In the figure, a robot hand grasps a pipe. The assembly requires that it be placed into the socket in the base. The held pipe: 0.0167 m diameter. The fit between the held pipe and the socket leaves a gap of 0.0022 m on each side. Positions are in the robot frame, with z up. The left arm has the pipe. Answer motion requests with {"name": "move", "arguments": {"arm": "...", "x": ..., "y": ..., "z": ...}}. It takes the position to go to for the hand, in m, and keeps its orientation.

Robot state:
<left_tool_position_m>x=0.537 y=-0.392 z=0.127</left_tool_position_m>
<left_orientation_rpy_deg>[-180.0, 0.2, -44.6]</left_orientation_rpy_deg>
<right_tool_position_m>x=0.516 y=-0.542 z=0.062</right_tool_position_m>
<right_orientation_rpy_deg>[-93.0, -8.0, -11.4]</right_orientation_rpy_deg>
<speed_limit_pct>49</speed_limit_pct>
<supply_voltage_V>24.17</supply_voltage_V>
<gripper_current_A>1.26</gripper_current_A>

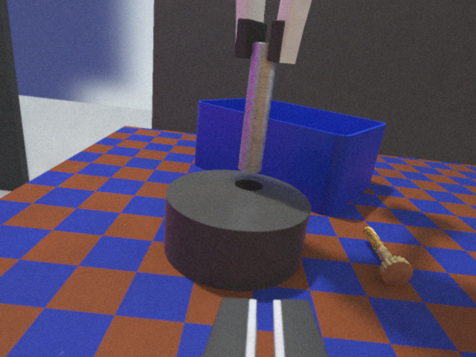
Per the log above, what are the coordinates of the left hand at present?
x=0.537 y=-0.392 z=0.127
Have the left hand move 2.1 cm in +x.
{"name": "move", "arguments": {"arm": "left", "x": 0.558, "y": -0.392, "z": 0.127}}
